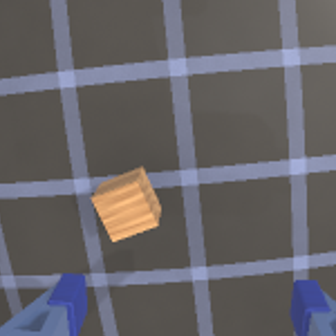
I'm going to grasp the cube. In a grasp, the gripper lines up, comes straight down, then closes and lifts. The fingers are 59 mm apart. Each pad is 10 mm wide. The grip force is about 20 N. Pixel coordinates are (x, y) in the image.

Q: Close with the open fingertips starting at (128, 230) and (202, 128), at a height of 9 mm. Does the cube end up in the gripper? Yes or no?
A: No
